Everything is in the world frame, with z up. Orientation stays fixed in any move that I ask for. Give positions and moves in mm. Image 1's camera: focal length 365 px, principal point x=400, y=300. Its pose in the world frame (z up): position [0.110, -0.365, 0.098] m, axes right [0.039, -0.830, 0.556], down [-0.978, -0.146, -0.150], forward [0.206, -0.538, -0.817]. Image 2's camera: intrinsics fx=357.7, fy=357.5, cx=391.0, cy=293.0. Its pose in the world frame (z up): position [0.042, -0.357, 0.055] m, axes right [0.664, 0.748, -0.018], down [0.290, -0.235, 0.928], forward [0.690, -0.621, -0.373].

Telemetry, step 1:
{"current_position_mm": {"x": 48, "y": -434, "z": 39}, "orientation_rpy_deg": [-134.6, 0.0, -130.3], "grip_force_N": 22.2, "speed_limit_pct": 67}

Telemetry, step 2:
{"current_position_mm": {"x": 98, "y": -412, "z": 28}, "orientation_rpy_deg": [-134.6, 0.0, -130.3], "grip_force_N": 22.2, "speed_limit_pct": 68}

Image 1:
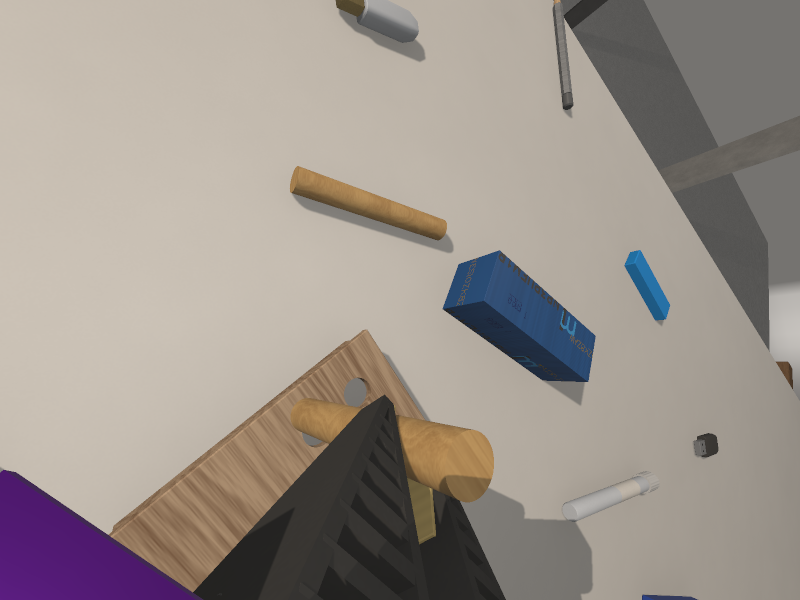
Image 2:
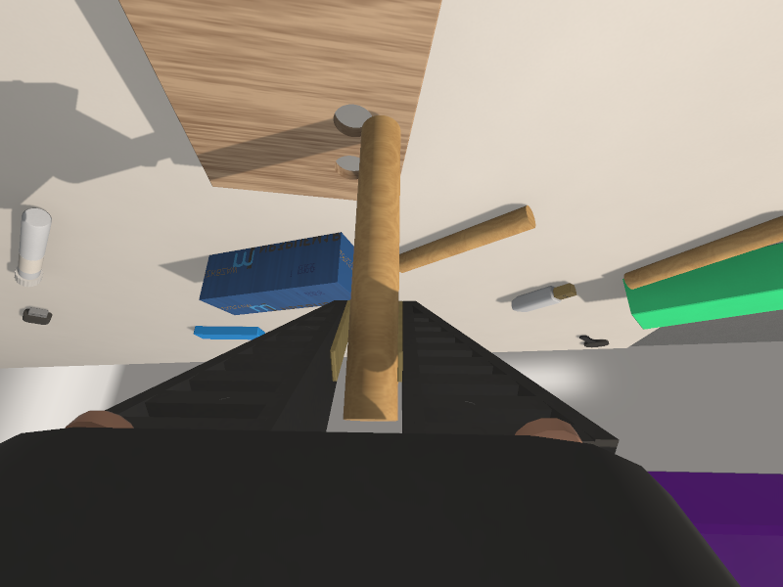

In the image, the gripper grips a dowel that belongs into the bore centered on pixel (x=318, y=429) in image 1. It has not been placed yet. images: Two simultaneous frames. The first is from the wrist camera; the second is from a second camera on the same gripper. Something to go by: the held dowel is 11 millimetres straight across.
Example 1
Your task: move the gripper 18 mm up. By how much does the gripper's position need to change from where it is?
{"x": 0, "y": 0, "z": 18}
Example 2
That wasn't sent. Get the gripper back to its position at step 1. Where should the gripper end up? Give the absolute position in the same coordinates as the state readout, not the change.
{"x": 48, "y": -434, "z": 39}
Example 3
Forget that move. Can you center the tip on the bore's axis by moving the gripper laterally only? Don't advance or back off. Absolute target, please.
{"x": 93, "y": -418, "z": 28}
